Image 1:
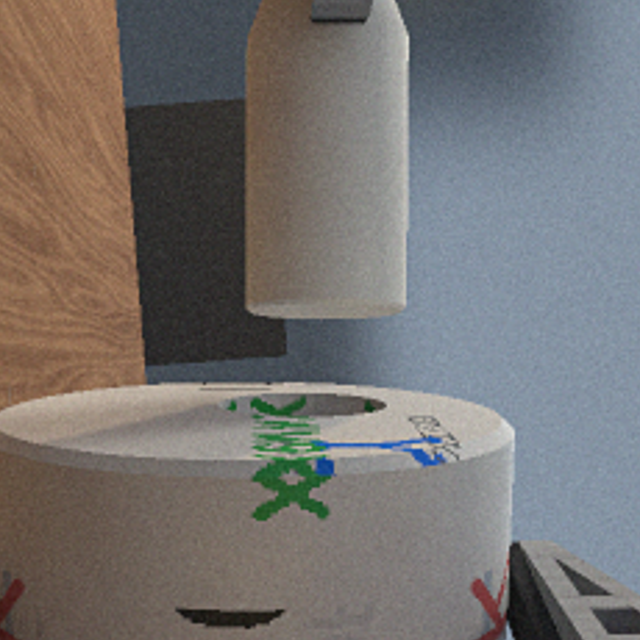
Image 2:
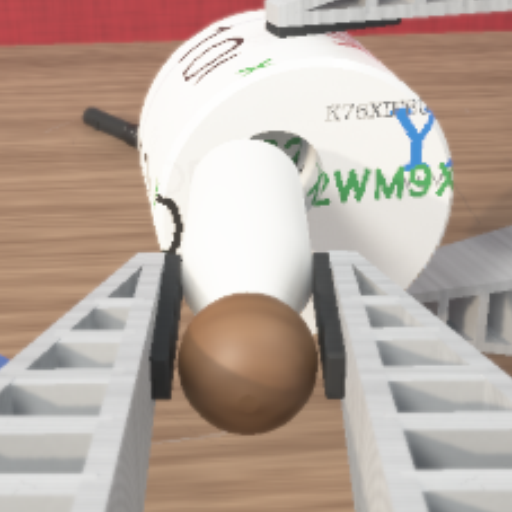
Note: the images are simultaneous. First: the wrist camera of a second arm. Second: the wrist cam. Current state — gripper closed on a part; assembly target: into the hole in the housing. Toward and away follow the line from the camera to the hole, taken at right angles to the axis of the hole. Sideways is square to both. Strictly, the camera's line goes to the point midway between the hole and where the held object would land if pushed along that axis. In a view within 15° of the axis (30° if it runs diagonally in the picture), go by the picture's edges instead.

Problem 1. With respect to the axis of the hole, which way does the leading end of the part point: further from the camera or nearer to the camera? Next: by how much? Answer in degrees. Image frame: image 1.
Nearer, 10 degrees
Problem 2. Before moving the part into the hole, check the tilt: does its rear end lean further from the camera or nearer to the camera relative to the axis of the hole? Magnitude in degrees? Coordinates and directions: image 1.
Further, 10 degrees
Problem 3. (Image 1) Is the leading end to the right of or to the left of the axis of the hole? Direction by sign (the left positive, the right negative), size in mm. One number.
-2.8
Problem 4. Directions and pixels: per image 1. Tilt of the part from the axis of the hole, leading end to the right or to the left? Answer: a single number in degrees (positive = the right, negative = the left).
0
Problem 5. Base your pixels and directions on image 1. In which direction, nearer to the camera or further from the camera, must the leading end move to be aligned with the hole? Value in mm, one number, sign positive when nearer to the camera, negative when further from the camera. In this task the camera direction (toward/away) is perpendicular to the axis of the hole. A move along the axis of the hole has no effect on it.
7.4
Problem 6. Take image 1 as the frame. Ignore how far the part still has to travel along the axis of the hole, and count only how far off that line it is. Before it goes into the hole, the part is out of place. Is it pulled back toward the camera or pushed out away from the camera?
Pushed out
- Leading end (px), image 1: (325, 311)
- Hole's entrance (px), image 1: (302, 404)
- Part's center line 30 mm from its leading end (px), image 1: (327, 76)
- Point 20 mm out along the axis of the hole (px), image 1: (303, 240)
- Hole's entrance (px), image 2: (272, 180)
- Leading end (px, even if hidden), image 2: (246, 190)
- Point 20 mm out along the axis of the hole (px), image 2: (295, 223)
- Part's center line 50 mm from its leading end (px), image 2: (247, 333)
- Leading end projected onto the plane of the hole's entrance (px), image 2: (236, 168)
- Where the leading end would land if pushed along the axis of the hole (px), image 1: (324, 396)
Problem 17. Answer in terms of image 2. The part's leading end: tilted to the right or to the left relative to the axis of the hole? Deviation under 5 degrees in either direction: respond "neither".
Right
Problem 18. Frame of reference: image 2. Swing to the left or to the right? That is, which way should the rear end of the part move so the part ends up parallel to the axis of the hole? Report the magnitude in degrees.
Right, 9 degrees
